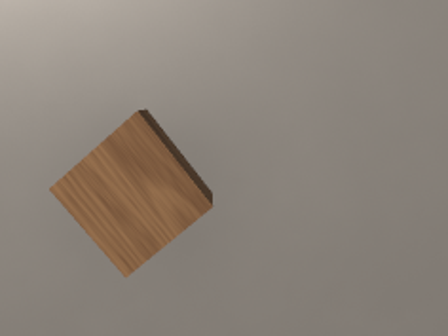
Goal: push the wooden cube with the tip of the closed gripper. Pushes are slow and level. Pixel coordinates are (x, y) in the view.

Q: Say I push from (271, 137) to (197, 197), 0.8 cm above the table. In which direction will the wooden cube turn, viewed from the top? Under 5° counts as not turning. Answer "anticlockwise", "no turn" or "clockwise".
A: clockwise
